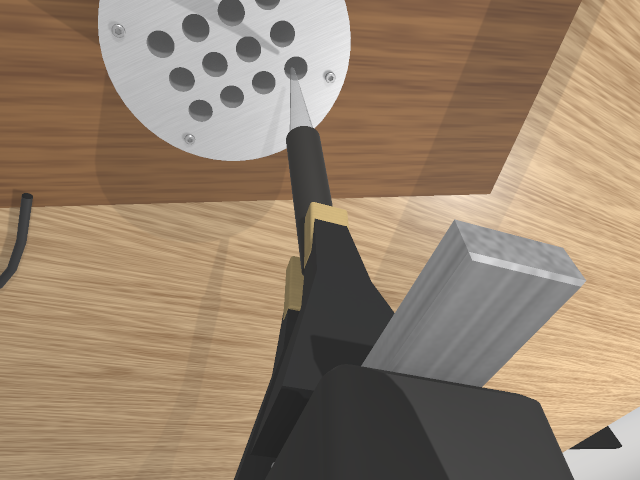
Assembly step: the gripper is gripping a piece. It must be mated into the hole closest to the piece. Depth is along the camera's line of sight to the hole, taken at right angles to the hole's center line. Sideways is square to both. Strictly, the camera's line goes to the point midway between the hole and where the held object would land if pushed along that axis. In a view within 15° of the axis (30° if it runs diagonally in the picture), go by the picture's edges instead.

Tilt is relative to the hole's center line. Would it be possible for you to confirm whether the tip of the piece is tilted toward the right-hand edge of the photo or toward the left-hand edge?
It is tilted toward the right-hand edge.

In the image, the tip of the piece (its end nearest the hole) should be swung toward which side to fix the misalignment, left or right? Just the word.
left

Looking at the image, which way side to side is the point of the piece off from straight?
Right

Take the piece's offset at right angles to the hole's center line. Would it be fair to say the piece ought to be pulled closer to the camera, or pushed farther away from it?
pushed

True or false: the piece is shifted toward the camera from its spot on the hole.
True

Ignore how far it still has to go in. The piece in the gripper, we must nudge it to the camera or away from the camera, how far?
Away from the camera, 3 mm.

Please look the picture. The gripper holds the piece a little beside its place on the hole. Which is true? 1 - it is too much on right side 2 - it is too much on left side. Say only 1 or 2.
2

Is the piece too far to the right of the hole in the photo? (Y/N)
N

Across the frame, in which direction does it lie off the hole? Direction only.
left

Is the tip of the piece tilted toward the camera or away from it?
toward

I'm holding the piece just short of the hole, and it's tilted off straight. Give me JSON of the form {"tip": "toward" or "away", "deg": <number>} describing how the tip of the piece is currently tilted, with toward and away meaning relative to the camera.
{"tip": "toward", "deg": 10}
